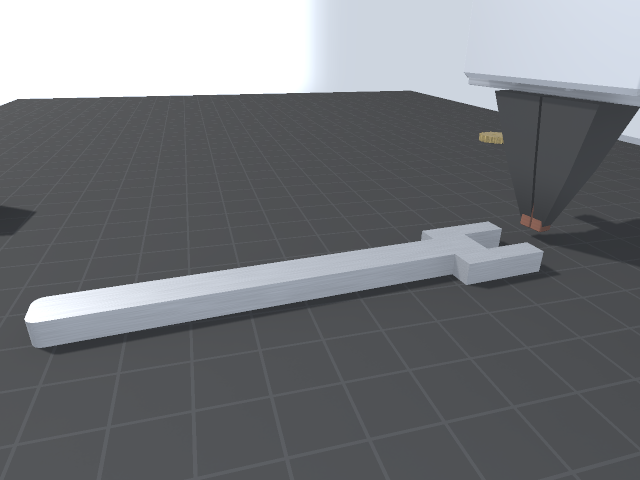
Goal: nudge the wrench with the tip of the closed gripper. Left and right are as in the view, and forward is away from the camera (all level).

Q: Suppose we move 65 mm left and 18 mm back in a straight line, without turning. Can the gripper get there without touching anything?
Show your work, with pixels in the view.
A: Path of the gripper's tip: (534, 227) to (434, 238)
Height above the table: 7 mm to 7 mm
After 24 mm, a finger hits the wrench at (488, 221).
Answer: No
